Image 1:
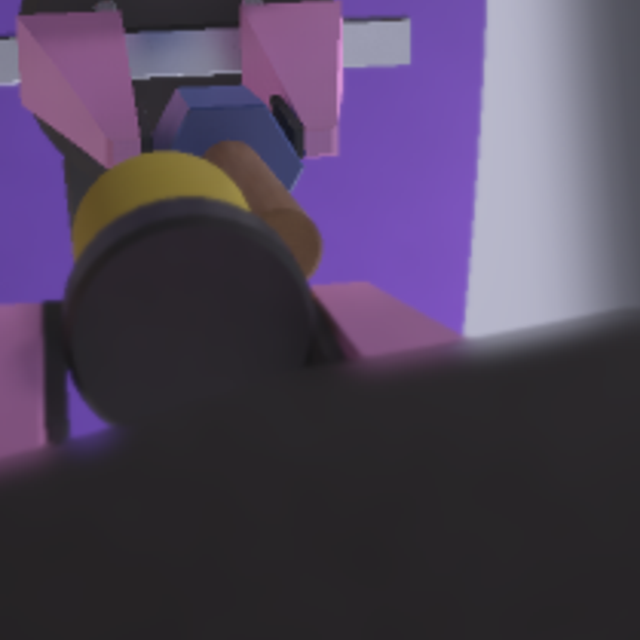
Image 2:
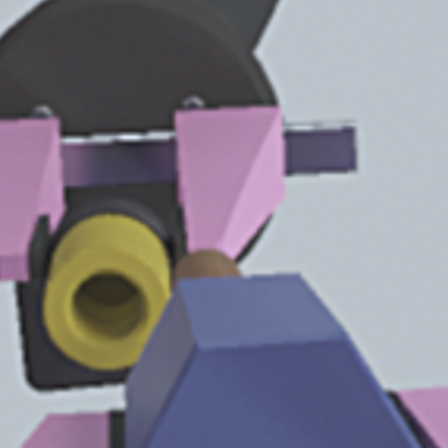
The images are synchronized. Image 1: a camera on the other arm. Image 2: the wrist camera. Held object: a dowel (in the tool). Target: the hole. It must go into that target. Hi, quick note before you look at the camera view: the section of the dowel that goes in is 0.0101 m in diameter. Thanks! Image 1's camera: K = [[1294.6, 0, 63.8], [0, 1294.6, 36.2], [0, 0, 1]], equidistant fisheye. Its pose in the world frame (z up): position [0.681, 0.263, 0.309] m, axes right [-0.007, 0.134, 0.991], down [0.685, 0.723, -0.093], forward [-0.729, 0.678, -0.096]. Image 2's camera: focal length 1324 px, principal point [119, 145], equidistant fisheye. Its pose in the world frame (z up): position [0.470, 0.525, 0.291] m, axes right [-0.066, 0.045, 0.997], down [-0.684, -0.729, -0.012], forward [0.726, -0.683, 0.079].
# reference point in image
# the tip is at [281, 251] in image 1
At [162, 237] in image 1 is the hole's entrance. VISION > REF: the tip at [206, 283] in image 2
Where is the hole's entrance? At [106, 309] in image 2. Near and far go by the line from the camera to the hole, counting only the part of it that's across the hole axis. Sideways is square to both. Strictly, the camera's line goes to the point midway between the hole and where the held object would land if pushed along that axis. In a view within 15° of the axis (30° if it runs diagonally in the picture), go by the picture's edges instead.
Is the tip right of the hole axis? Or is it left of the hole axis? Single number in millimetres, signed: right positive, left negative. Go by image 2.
+14.6
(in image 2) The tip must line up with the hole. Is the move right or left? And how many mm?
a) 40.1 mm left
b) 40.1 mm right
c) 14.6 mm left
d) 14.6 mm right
c
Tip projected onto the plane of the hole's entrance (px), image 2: [203, 263]
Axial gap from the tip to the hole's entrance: 10.5 mm
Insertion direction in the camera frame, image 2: [0.02, -0.18, 0.98]
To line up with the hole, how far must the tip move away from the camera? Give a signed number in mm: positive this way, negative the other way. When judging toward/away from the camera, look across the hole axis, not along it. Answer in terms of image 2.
+6.7
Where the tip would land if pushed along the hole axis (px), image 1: [299, 282]
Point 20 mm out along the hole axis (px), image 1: [146, 184]
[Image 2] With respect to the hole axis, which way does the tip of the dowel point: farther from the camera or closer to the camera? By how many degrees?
Farther, 6°
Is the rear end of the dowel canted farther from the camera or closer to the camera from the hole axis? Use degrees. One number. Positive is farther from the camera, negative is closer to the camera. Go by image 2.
-6
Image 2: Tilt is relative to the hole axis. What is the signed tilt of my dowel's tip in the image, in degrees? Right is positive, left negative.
-2°
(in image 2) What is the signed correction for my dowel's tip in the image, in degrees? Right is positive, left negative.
2°
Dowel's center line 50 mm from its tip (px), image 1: [232, 175]
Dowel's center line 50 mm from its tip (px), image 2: [239, 368]
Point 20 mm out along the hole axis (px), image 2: [102, 353]
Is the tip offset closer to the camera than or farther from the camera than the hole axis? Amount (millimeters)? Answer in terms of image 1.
Farther, 11.2 mm
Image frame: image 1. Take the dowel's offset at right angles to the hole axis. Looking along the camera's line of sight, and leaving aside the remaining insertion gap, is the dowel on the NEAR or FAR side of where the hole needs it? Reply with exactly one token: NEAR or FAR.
FAR
